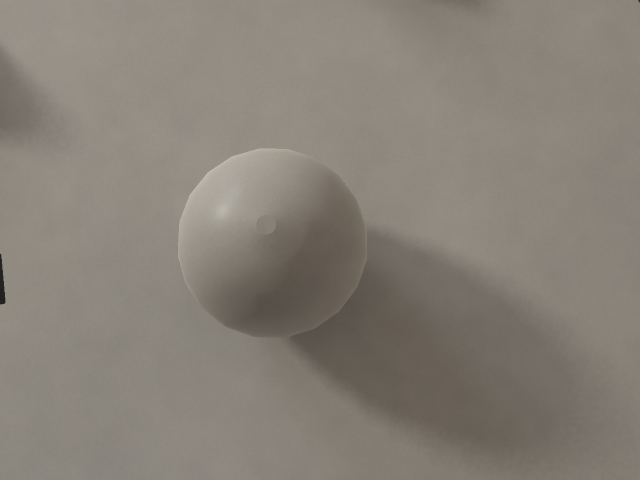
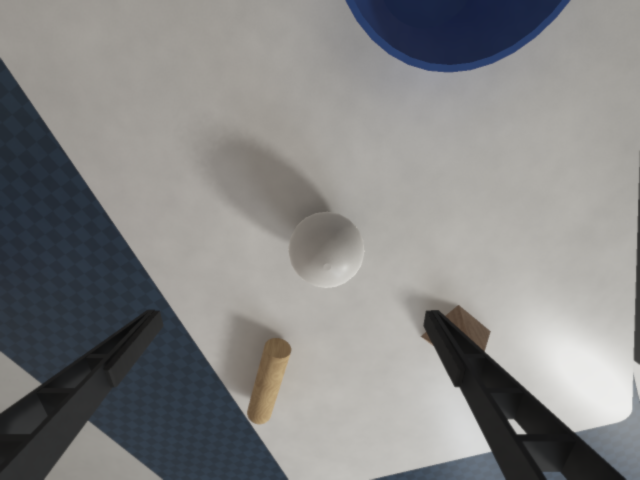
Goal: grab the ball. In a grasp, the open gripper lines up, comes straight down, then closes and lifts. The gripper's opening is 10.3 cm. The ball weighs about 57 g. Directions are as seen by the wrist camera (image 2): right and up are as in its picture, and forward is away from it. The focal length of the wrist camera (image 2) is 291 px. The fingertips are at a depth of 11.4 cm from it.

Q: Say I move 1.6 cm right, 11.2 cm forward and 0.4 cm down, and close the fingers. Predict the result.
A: A finger catches its edge, and pushes it aside.

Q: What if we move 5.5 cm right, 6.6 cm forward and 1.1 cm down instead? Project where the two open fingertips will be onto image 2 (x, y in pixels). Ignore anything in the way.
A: [309, 306] and [474, 306]

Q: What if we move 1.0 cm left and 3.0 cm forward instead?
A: [175, 301] and [383, 301]
